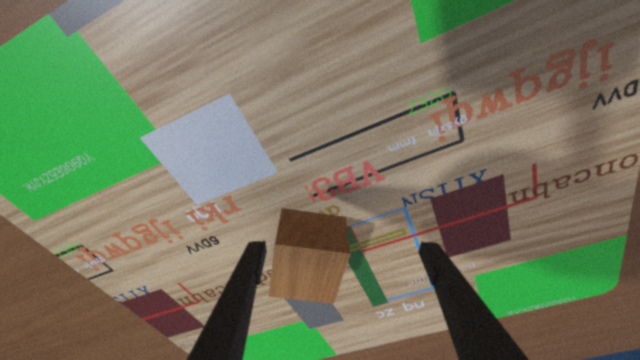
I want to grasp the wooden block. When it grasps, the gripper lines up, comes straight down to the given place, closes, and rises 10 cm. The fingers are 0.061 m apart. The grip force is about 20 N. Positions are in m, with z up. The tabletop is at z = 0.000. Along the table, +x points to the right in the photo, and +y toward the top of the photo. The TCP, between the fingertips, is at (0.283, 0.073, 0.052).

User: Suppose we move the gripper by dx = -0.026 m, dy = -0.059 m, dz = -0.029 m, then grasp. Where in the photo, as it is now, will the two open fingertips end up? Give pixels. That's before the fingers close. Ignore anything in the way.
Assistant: (241, 282) and (342, 282)

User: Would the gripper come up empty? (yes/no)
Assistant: no

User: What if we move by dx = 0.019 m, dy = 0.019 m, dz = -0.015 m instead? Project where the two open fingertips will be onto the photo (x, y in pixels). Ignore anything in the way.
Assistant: (314, 186) and (464, 187)

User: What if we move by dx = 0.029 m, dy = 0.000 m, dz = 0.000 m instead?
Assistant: (338, 245) and (491, 246)
